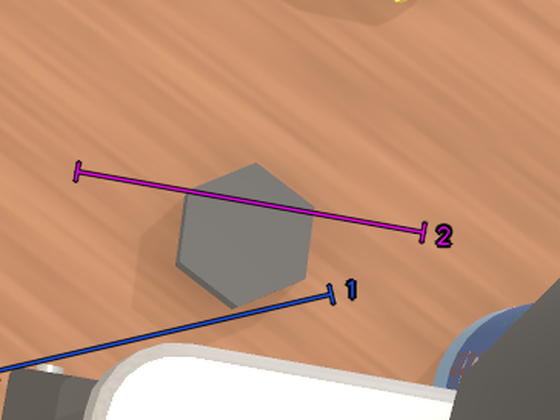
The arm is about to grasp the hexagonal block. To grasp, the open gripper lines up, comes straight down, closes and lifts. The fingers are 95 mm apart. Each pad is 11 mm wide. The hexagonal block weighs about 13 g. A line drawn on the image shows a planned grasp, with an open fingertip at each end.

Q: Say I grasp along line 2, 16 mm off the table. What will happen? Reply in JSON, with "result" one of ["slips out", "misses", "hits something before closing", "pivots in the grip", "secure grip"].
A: {"result": "misses"}
